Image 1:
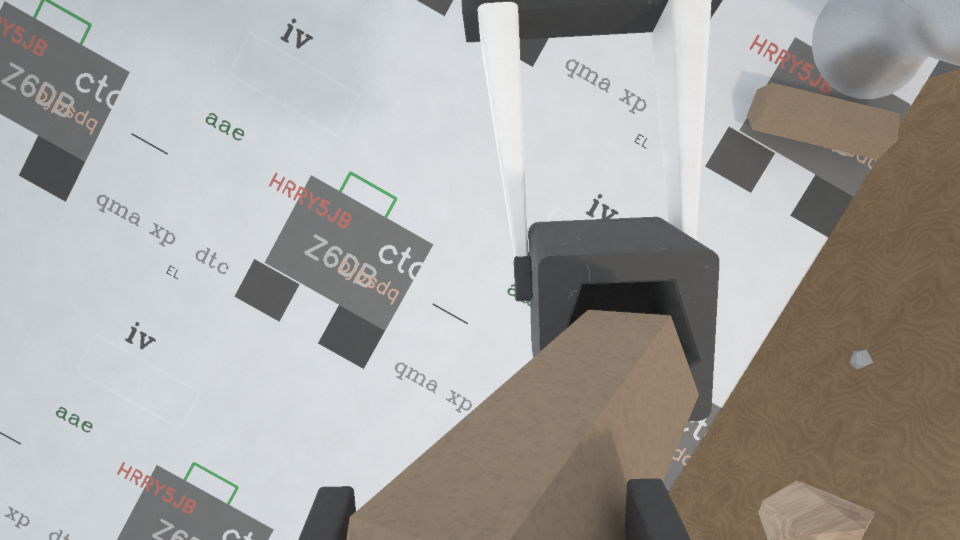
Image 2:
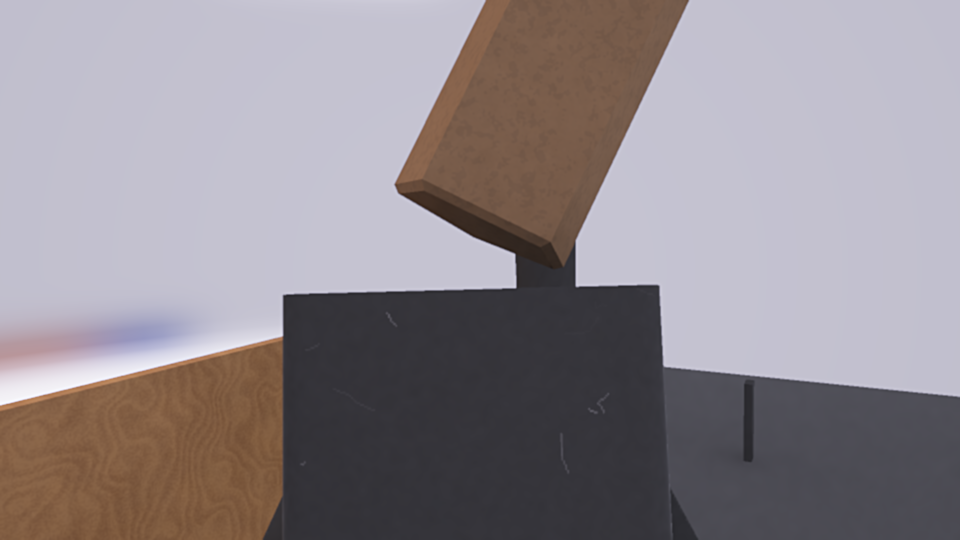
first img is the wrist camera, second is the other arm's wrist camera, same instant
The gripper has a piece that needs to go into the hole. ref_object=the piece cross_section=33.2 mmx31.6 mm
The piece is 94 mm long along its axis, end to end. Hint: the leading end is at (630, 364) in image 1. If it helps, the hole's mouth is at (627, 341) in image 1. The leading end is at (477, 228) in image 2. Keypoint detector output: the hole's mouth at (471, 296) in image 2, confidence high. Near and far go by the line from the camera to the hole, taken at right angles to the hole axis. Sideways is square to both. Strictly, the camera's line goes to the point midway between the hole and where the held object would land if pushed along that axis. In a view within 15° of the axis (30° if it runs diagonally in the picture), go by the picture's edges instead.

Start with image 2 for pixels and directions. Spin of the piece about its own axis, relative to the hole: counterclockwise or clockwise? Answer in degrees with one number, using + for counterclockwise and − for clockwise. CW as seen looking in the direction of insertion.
+3
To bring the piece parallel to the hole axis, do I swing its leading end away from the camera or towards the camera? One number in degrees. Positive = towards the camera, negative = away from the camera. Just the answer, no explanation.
+1
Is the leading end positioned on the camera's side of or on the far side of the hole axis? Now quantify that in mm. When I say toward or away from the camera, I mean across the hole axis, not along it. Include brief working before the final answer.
Image 2: leading end at (477, 228), hole at (471, 296)
Image 1: leading end at (630, 364), hole at (627, 341)
Let g be the gap along the axis, d the offset away from image 2's camera, and s the offset to the right in image 2
s ≈ 1.3 mm
In image 2 it looks 11.2 mm out along the axis: 1.0 g - 0.03 d = 11.2
In image 1 it looks 5.5 mm out along the axis: 0.42 g + 0.8 d - 0.44 s = 5.5
Solving: g = 11.3 mm, d = 1.7 mm
Answer: far side, 1.7 mm
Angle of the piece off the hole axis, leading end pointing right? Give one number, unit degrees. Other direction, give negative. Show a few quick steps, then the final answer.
Leading end at (477, 228)
30 mm back along its center line: (554, 71)
If it were straight, that would be at (473, 55)
The difference has a component of 80.3 px right
At about 5.85 px/mm, that's 80.3 / 5.85 = 13.7 mm
Its tail end leans asin(13.7 / 30) = 27° that way, so its leading end points left
Answer: -27
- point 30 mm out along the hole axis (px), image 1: (655, 391)
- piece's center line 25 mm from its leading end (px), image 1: (600, 405)
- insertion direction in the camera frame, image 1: [0.03, -0.26, 0.97]
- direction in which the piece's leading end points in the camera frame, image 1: [0.48, -0.23, 0.85]
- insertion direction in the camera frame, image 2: [0.03, 1.00, -0.08]
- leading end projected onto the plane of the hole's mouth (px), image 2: (479, 296)
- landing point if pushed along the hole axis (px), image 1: (621, 347)
